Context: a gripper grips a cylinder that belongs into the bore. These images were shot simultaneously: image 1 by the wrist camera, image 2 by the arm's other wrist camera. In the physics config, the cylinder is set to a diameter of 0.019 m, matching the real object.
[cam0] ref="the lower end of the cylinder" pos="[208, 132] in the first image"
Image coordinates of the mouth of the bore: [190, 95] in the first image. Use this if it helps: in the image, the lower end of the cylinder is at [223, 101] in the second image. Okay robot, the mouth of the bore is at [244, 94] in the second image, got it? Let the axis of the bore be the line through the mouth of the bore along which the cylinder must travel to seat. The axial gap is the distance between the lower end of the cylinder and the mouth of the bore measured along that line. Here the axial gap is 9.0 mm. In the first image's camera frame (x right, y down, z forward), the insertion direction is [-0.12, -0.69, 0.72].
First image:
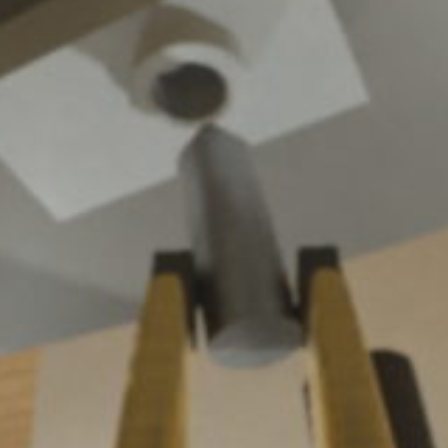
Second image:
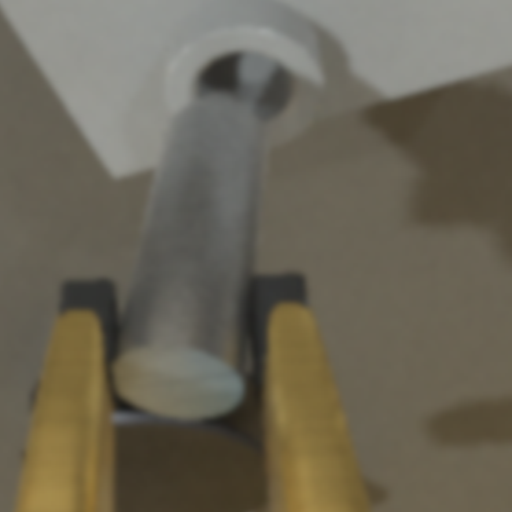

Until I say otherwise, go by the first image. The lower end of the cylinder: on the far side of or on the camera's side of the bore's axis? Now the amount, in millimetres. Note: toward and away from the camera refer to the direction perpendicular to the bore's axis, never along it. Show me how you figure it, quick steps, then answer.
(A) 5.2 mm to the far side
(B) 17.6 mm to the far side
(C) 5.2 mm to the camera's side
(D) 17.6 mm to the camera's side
The first image: tip at [208, 132], bore at [190, 95]
The second image: tip at [223, 101], bore at [244, 94]
Let g be the gap along the axis, d the offset away from the first image's camera, and s the offset to the right in the first image
s ≈ 4.3 mm
In the first image it looks 9.5 mm out along the axis: 0.61 g + 0.79 d - 0.02 s = 9.5
In the second image it looks 1.4 mm out along the axis: 0.63 g - 0.78 d - 0.04 s = 1.4
Solving: g = 9.0 mm, d = 5.2 mm
=> A

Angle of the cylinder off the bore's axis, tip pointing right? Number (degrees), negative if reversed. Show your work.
Tip at [208, 132]
50 mm back along its center line: [243, 289]
If it were straight, that would be at [221, 292]
The difference has a component of 22.4 px right
At about 4.9 px/mm, that's 22.4 / 4.9 = 4.6 mm
Its tail end leans asin(4.6 / 50) = 5° that way, so its tip points left
=> -5
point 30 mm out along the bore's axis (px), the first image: [193, 176]
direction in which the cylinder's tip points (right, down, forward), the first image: [-0.21, -0.68, 0.70]
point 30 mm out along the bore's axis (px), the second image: [245, 200]
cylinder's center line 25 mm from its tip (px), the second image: [207, 194]
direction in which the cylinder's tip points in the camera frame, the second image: [0.10, -0.69, 0.72]
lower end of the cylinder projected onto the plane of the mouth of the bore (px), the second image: [223, 73]
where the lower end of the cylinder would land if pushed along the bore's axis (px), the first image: [207, 110]
